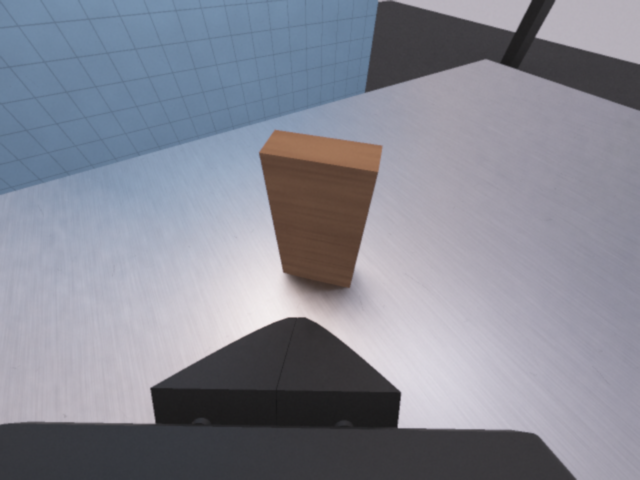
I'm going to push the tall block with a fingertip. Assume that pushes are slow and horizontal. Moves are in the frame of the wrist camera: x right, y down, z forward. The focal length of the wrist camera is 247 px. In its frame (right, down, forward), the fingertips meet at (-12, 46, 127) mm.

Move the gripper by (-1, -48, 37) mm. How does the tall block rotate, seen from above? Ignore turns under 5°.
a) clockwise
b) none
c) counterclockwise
a

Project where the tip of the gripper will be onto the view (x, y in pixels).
(300, 237)

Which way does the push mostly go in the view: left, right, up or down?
up

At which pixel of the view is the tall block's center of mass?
(320, 225)

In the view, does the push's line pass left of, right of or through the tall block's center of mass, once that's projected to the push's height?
Left of it
